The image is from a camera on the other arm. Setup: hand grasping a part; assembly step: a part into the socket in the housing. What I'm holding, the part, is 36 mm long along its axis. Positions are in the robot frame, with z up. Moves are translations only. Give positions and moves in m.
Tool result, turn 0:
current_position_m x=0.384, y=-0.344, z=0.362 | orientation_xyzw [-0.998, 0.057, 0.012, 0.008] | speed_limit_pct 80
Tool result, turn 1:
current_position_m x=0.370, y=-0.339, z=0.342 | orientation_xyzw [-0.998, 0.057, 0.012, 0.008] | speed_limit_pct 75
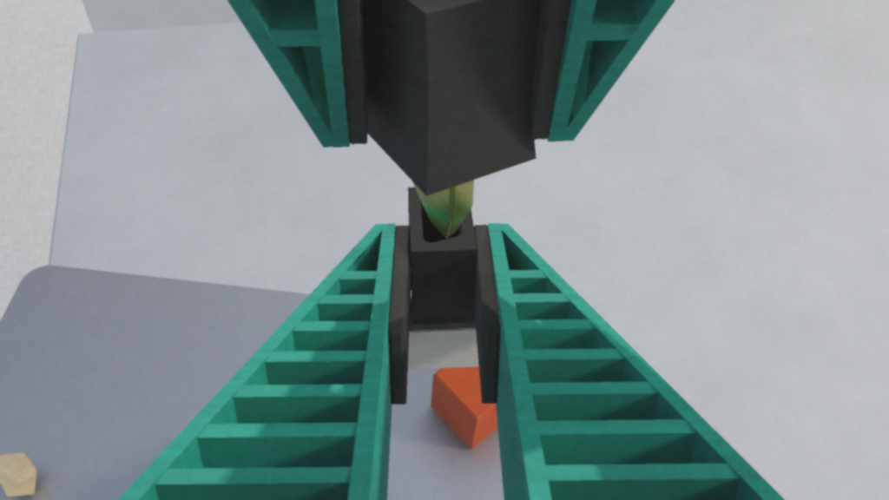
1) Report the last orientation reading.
[-0.998, 0.057, 0.012, 0.008]

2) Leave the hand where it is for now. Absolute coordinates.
x=0.370, y=-0.339, z=0.342
